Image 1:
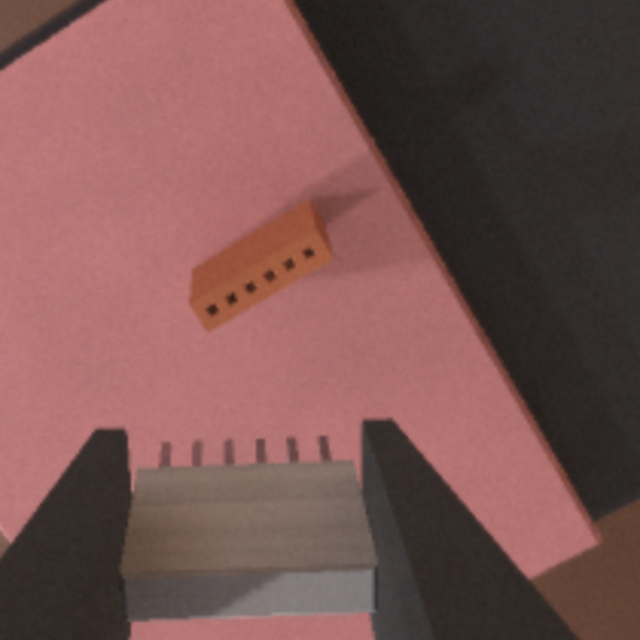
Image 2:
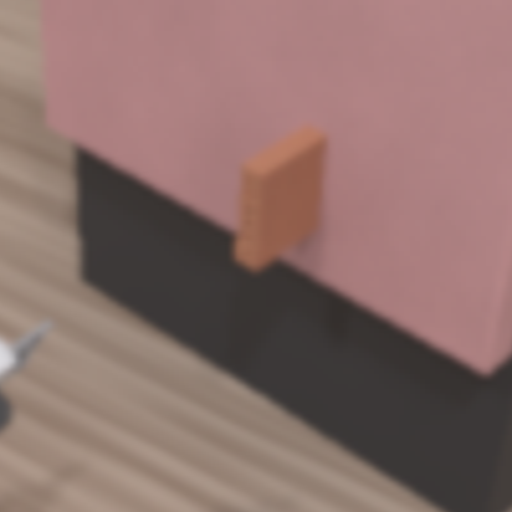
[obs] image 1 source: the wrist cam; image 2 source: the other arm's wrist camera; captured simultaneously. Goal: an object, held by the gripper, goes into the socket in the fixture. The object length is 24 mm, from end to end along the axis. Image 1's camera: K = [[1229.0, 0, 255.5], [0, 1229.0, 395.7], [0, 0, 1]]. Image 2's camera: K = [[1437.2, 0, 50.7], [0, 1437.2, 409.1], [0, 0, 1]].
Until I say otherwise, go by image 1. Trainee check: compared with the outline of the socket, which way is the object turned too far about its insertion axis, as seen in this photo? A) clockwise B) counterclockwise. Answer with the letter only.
A
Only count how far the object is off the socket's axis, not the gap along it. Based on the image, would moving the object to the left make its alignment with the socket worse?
Yes
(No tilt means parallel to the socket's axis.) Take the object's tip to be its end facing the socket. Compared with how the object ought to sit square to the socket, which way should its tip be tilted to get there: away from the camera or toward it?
Toward it
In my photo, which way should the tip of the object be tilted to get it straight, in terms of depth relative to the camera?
Toward the camera
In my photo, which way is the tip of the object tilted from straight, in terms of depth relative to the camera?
Away from the camera
